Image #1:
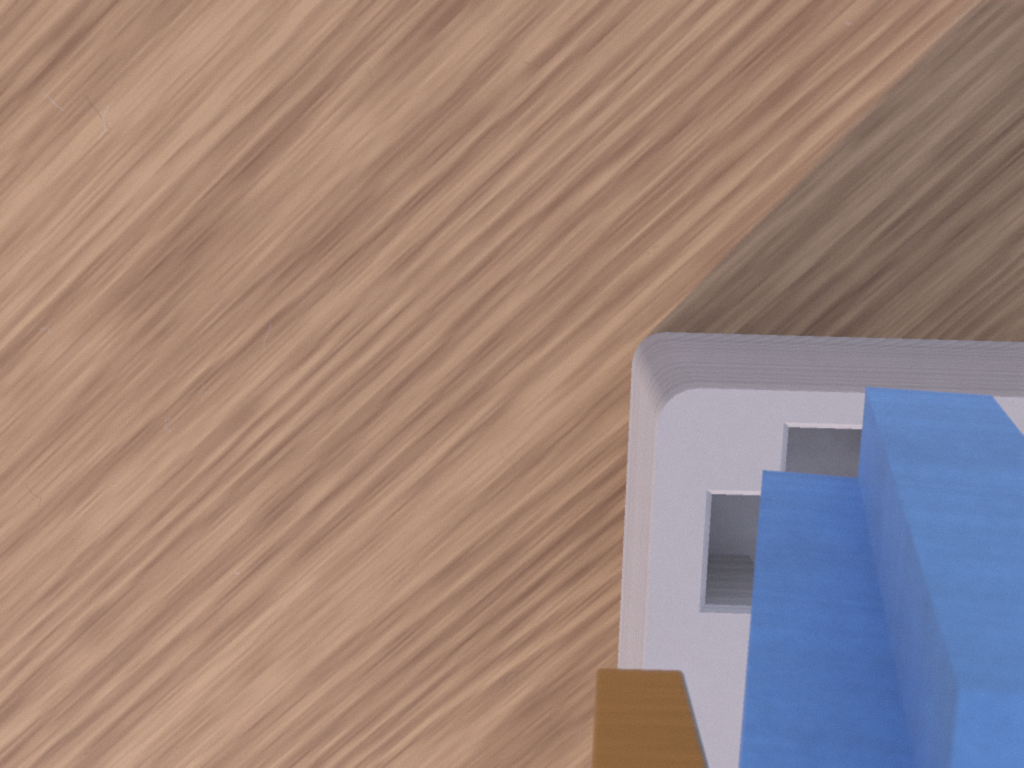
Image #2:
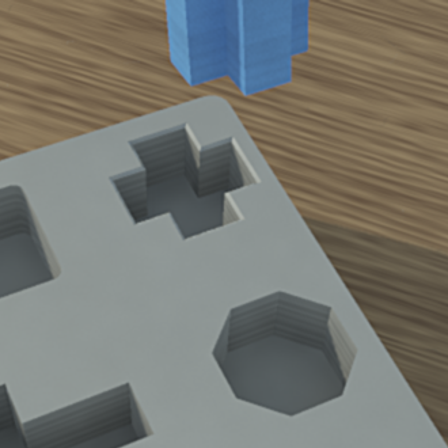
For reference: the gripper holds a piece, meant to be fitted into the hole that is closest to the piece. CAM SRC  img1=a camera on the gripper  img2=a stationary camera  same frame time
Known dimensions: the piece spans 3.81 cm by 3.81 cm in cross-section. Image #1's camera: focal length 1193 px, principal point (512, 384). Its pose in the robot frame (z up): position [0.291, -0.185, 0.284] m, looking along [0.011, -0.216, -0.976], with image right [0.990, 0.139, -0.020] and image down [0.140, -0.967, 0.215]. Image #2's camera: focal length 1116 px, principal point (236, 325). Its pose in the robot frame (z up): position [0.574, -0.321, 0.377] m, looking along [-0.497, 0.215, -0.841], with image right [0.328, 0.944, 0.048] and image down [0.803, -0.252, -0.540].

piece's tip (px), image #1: (913, 539)
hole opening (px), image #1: (839, 555)
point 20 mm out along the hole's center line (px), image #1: (872, 603)
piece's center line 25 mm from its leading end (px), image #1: (936, 615)
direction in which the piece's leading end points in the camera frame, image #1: [0.22, -0.20, 0.96]
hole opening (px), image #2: (185, 179)
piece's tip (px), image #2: (239, 56)
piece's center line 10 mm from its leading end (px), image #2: (238, 26)
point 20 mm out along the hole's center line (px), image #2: (185, 137)
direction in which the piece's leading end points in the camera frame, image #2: [0.03, 0.69, 0.72]
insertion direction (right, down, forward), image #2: [-0.05, 0.54, 0.84]
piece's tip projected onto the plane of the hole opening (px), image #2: (232, 155)
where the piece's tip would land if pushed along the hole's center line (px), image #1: (828, 445)

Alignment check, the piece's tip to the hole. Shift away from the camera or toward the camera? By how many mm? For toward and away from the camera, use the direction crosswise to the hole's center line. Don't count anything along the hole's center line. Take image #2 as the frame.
toward, 11.3 mm

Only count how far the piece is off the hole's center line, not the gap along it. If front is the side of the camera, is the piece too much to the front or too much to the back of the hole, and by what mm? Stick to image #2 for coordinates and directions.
Too much to the back, 11.3 mm.

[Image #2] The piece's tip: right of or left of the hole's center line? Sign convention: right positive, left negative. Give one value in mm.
+15.3

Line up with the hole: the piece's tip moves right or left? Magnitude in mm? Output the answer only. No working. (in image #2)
left, 15.3 mm

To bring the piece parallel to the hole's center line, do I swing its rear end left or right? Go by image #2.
right

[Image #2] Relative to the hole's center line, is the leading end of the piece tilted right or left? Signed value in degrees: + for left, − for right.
-5

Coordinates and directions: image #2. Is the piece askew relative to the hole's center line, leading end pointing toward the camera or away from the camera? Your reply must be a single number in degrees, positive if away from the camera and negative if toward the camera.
-11

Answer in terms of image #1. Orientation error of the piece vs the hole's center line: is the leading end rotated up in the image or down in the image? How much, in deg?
down, 1 degree
